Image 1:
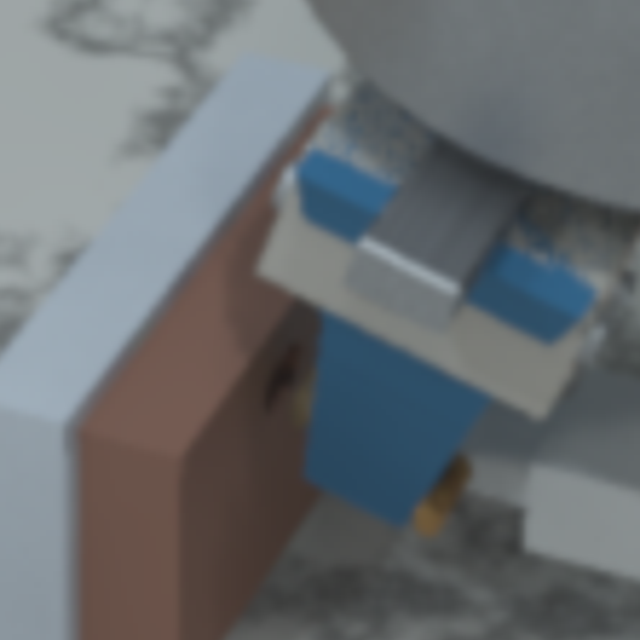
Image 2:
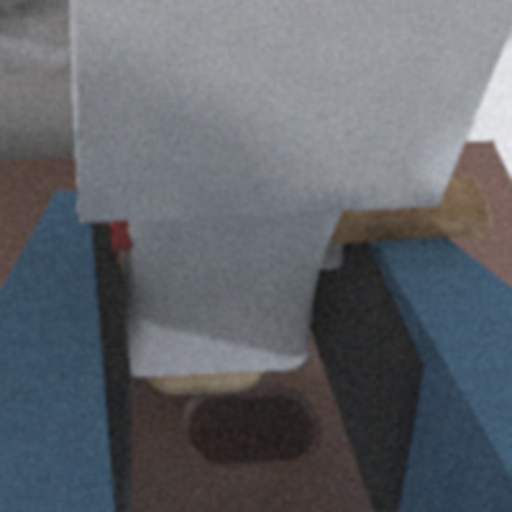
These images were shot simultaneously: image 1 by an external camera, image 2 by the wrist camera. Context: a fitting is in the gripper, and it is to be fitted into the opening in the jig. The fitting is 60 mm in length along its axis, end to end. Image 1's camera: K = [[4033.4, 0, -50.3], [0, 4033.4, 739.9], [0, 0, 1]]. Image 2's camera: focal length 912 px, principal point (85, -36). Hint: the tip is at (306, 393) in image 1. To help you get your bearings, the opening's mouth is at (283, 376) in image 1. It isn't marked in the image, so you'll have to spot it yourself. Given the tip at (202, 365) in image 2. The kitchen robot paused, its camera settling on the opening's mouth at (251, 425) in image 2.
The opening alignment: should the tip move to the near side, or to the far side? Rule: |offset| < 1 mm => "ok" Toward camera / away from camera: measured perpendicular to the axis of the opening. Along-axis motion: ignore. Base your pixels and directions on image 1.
near side
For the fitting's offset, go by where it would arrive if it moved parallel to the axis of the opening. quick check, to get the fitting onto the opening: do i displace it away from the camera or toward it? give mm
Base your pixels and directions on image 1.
toward the camera, 5.1 mm
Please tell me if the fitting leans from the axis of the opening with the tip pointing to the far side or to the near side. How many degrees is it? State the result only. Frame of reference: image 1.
0°
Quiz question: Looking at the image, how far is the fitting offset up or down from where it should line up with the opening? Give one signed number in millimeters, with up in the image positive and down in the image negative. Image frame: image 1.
-1.2 mm
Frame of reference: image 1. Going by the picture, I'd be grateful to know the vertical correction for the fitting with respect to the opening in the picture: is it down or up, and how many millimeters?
Up, 1.2 mm
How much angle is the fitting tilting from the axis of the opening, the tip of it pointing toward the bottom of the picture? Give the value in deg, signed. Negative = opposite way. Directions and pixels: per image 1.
0
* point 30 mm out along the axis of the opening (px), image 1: (545, 442)
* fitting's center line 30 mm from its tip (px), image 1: (567, 459)
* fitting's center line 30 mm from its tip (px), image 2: (242, 115)
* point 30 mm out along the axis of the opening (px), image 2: (313, 190)
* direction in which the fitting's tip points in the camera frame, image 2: [0.01, 0.76, 0.65]
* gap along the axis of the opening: 1.5 mm
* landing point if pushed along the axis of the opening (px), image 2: (200, 374)
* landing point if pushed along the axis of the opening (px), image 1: (293, 390)
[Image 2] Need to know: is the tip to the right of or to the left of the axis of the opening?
left
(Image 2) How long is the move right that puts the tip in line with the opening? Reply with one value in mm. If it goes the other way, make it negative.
4.5
